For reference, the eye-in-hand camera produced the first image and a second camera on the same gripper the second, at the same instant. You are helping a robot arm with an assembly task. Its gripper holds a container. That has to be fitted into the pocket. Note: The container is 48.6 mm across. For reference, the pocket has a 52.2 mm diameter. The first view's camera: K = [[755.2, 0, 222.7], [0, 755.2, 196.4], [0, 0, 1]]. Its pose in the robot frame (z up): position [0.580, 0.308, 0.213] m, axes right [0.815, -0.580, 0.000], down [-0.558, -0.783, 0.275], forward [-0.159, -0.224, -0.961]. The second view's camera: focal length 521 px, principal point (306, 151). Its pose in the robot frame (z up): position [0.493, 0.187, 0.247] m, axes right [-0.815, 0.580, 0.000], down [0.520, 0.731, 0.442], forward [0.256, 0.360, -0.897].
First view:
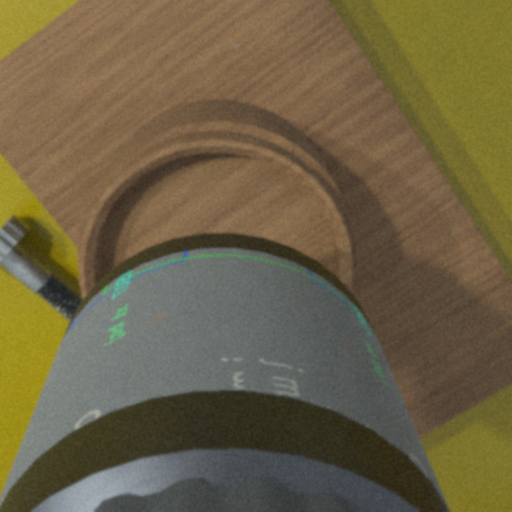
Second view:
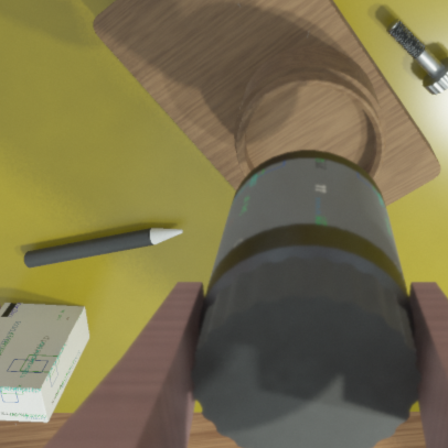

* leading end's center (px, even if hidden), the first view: (219, 376)
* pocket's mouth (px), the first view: (216, 275)
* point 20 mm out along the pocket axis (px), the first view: (215, 315)
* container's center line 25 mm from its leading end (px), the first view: (221, 485)
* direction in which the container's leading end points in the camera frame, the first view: [-0.01, -0.31, 0.95]
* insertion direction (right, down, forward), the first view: [0.00, -0.27, 0.96]
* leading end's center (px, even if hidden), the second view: (308, 217)
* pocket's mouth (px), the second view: (310, 151)
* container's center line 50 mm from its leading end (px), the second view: (306, 333)
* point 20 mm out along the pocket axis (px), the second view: (310, 175)
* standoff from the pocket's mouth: 45 mm
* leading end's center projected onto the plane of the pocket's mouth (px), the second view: (308, 154)
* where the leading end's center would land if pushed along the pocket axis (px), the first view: (220, 269)
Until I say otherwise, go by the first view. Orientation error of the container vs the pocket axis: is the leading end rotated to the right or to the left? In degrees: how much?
left, 1°
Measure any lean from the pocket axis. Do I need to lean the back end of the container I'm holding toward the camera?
Yes.
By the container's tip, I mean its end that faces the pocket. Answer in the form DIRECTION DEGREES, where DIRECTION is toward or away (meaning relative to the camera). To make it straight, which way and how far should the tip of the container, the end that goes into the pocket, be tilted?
away 2
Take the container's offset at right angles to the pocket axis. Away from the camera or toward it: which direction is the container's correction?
Away from the camera.
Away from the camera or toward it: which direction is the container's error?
Toward the camera.
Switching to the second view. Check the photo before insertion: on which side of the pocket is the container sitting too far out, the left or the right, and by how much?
The left, 1 mm
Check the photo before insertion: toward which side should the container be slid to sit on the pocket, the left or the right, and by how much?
The right, 1 mm
